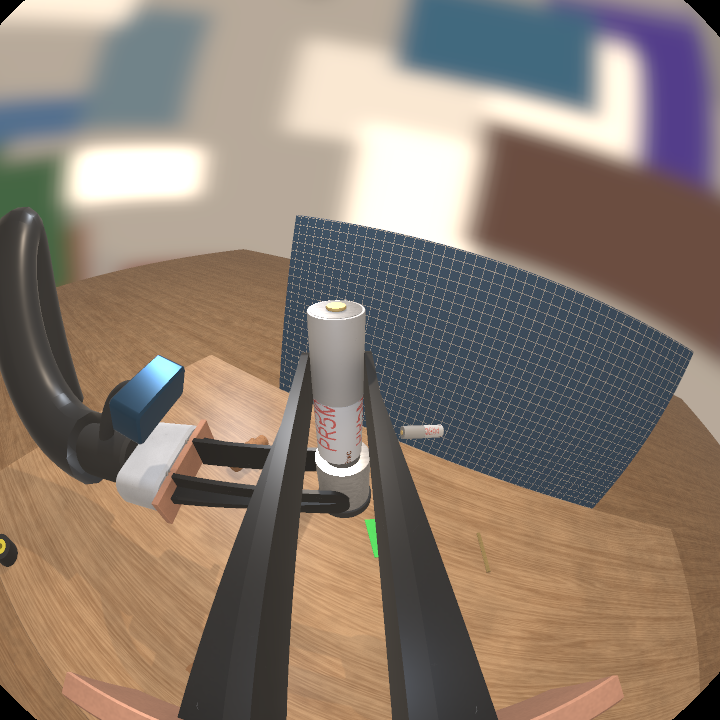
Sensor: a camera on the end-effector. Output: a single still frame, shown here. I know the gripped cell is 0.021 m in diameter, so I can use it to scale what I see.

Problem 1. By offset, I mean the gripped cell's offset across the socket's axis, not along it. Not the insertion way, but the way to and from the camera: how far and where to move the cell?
23 mm farther from the camera
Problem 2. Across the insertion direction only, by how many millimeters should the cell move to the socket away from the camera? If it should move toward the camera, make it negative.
+23 mm
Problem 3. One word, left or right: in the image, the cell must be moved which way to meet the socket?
right
